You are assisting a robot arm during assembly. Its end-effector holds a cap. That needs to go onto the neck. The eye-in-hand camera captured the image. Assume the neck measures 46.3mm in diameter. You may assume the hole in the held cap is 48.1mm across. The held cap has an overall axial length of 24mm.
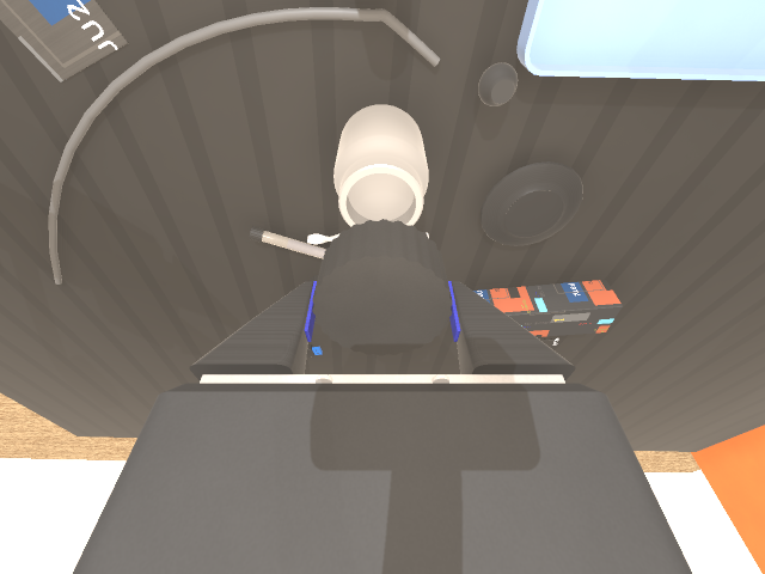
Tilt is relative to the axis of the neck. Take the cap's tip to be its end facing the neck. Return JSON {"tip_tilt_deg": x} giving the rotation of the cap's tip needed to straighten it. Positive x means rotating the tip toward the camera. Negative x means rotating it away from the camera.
{"tip_tilt_deg": 7}

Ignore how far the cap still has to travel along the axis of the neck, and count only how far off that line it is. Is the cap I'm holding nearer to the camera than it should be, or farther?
It's farther than it should be.

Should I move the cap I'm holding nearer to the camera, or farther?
I should move it nearer.
